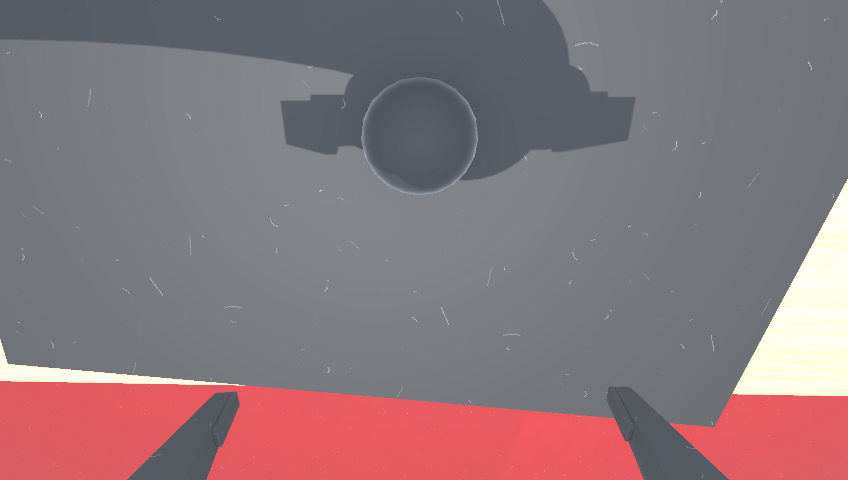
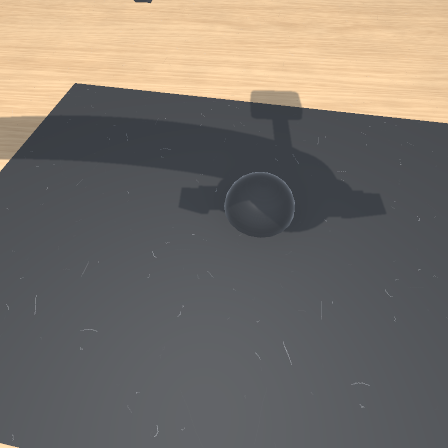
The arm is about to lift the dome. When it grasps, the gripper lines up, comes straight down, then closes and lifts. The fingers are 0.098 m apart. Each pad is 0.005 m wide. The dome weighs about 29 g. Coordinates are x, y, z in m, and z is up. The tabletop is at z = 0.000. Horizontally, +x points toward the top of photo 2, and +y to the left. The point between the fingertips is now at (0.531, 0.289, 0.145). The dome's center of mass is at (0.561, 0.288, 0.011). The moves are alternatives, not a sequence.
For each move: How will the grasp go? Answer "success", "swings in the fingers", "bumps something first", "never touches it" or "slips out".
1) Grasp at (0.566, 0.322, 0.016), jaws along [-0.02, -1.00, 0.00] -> bumps something first
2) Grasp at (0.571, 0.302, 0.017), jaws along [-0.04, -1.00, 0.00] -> slips out
